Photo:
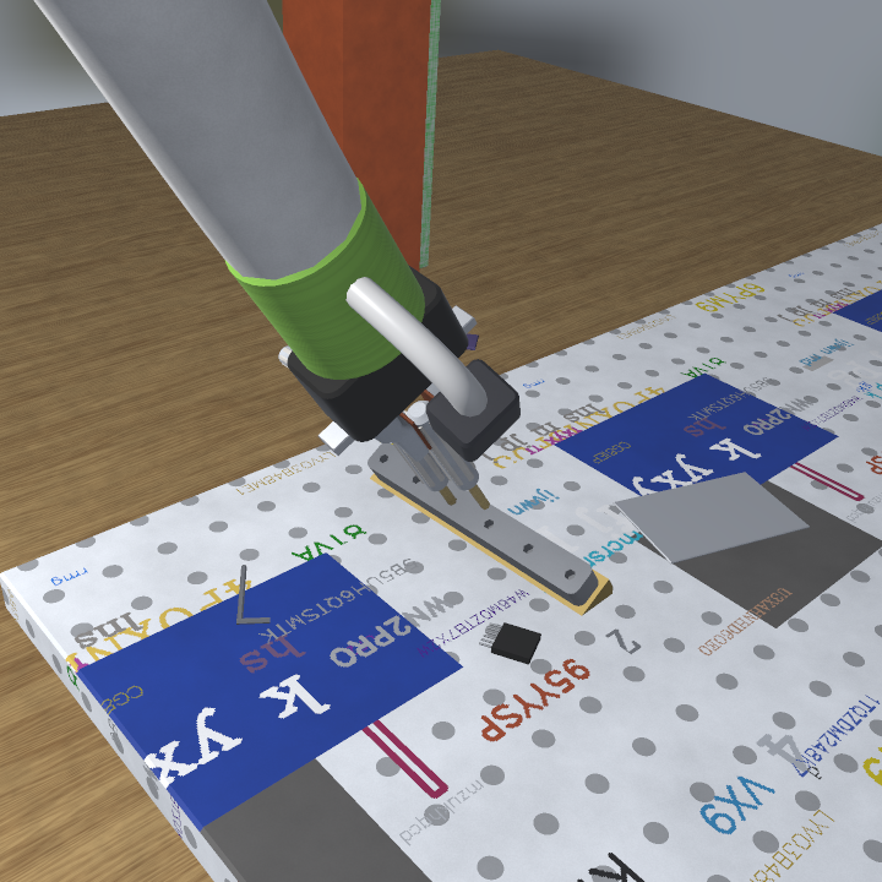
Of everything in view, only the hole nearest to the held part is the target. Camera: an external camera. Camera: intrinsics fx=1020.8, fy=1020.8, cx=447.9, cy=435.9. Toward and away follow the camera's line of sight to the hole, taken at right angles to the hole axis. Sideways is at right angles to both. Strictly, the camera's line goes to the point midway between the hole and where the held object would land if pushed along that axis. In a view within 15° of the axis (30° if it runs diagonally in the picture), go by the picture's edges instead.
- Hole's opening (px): x=488, y=524
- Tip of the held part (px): x=485, y=505
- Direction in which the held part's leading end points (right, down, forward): [0.35, 0.51, 0.79]
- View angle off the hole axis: 33°
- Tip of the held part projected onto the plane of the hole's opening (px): x=496, y=522
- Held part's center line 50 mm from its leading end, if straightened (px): x=457, y=464
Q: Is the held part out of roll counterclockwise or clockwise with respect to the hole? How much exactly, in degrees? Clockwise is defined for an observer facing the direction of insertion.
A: Unclear from this view: probably between 19° clockwise and 15° counterclockwise. I'd look again from closer, or from another side.
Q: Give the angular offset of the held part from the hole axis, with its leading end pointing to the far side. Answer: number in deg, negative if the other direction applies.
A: 0
